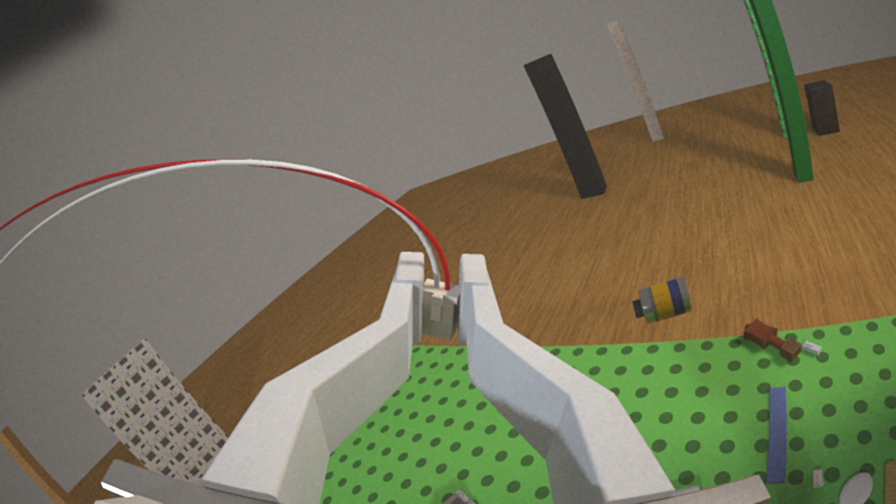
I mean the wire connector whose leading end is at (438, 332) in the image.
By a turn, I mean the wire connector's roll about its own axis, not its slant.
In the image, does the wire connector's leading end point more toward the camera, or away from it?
away

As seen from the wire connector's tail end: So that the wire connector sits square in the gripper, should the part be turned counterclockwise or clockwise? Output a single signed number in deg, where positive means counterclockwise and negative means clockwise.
18

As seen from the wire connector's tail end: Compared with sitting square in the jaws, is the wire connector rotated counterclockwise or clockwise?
clockwise
